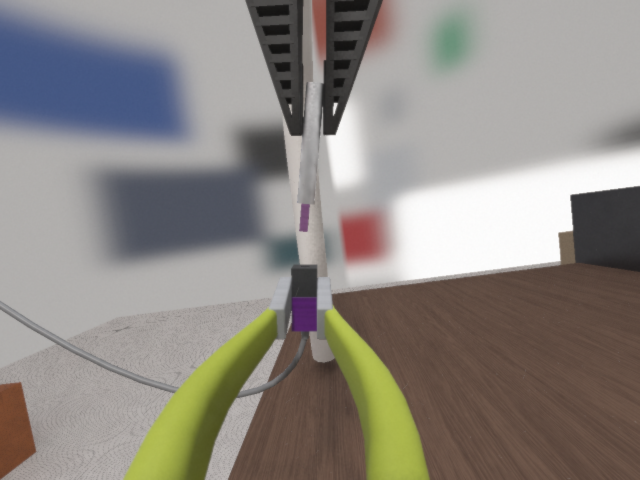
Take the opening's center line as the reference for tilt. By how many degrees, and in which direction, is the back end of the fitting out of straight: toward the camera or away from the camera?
4.7°, toward the camera

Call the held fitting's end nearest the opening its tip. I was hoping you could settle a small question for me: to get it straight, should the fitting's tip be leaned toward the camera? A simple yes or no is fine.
Yes

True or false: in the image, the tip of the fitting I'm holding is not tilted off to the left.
False
